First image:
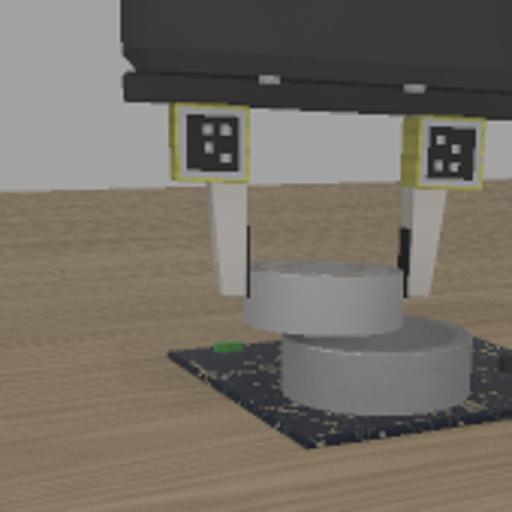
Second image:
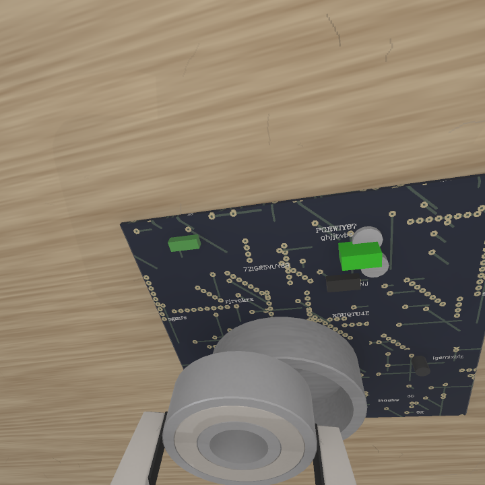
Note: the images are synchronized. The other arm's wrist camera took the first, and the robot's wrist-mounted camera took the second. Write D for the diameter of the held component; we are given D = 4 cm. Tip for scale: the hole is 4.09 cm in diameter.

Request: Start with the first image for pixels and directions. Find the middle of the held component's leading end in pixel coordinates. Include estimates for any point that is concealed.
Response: [323, 323]
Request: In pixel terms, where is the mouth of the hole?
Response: [376, 331]
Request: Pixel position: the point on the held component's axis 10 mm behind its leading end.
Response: [324, 283]
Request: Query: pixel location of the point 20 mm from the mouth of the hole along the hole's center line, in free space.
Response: [379, 251]
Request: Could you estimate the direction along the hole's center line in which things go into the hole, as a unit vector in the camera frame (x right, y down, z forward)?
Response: [-0.02, 0.93, 0.37]
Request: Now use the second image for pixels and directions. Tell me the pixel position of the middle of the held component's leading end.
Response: [242, 399]
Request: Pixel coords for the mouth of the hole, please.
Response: [283, 410]
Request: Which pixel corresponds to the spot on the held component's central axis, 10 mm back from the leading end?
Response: [239, 432]
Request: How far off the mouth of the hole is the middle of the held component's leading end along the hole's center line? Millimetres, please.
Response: 1.4 mm
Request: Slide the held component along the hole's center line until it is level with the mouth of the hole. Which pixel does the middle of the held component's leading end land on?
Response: [242, 395]
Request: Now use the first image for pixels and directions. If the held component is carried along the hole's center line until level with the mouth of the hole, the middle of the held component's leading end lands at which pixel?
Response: [323, 328]
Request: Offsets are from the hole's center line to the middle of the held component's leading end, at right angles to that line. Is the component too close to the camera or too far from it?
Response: Too far
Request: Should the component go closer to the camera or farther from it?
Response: Closer
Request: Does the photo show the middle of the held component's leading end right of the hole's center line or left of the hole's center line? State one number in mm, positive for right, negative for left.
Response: -13.7
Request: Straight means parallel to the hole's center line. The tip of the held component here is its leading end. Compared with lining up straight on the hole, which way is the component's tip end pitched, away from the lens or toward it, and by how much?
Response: Toward the lens, 3°
